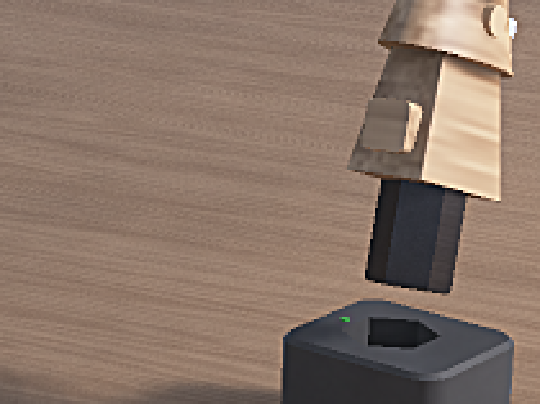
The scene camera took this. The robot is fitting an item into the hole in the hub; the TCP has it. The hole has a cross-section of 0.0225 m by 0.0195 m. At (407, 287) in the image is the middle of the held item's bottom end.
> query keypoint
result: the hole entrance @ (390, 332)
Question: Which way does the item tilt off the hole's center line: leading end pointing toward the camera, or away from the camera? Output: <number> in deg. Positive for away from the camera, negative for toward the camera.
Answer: -20
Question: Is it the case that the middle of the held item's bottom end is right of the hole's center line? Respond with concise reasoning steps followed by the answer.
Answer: Leading end at (407, 287), hole at (390, 332)
Gap along the axis ≈ 12.9 mm
Pushed straight in, it lands at (404, 342)
Its miss has a component of 13.8 px right
Scale that way ≈ 4.47 px/mm
Offset = 13.8 / 4.47 = 3.1 mm
Answer: Yes
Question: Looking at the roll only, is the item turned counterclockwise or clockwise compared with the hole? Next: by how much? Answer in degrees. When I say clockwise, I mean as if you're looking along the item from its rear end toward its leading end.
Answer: 0°
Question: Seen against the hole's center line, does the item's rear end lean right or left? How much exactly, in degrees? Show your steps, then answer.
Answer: Leading end at (407, 287)
50 mm back along its center line: (445, 64)
If it were straight, that would be at (418, 66)
The difference has a component of 26.9 px right
At about 4.59 px/mm, that's 26.9 / 4.59 = 5.9 mm
Its rear end leans asin(5.9 / 50) = 7° that way, so its leading end points left
Answer: Right, 7°
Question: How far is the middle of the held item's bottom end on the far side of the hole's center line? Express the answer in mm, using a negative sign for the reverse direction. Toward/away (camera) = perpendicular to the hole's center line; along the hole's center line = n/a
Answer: -6.1
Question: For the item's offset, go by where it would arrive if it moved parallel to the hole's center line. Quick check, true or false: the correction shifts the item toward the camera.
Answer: False
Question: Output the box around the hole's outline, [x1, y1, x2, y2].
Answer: [343, 317, 437, 348]
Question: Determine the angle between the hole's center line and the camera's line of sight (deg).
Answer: 71°
